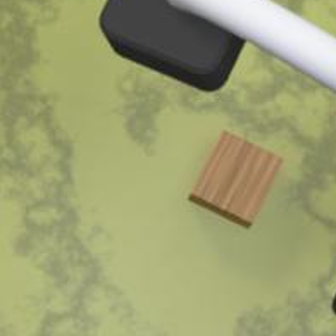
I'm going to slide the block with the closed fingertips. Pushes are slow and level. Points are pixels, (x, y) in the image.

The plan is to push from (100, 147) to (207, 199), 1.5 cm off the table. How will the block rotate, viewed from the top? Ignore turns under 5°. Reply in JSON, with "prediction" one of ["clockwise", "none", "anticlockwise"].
{"prediction": "anticlockwise"}
